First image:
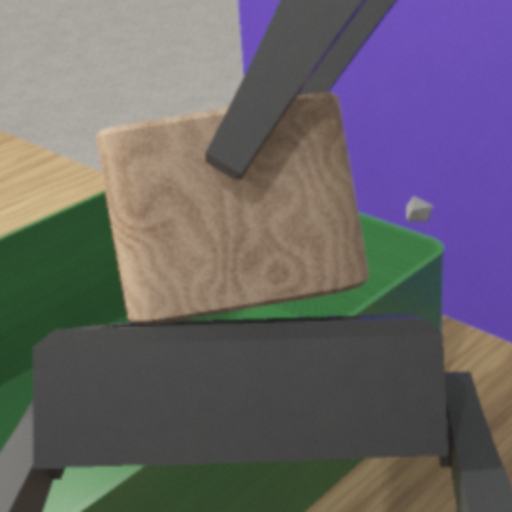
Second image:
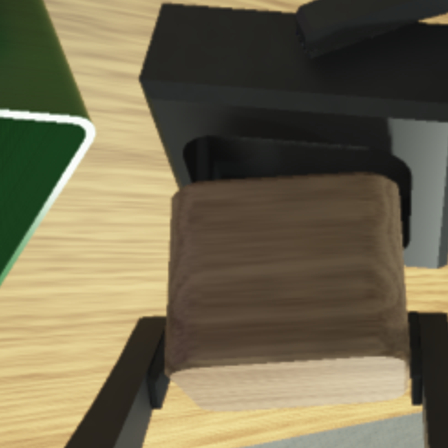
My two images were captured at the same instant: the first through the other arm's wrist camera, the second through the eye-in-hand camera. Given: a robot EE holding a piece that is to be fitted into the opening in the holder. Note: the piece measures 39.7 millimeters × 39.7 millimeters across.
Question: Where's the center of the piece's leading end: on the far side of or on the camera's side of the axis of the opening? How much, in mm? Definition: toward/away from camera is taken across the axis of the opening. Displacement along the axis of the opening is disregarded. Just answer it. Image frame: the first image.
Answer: 0.5 mm to the far side
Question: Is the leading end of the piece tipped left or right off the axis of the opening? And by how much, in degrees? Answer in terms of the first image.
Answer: 8.7 degrees right
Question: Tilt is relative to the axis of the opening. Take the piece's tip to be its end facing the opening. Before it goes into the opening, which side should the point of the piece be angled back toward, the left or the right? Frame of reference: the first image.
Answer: It should be angled back toward the left.
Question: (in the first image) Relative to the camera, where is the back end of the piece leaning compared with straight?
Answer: Toward the camera
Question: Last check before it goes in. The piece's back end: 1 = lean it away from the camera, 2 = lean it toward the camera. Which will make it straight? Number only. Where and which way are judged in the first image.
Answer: 1
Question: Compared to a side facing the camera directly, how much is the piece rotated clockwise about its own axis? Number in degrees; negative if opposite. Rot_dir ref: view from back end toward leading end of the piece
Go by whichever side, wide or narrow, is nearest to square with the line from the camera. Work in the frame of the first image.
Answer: 5.9
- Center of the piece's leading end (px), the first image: [256, 290]
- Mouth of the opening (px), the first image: [239, 321]
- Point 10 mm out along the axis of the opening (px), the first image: [238, 263]
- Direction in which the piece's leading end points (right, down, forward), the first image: [0.17, 0.98, 0.06]
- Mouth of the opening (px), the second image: [302, 201]
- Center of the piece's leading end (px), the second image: [292, 216]
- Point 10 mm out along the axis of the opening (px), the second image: [294, 247]
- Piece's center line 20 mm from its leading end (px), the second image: [294, 321]
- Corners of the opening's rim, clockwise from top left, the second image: [174, 131], [413, 150], [409, 259], [211, 242]
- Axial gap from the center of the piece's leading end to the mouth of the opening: 5.2 mm
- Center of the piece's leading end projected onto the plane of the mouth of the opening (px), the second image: [296, 193]
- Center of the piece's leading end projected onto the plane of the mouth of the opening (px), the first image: [257, 320]
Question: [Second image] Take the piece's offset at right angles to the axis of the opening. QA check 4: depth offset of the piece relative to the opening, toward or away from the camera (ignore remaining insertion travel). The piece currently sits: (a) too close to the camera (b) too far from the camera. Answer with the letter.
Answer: a
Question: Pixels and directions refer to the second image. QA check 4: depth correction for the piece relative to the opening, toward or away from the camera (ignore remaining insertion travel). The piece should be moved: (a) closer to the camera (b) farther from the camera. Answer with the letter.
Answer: b
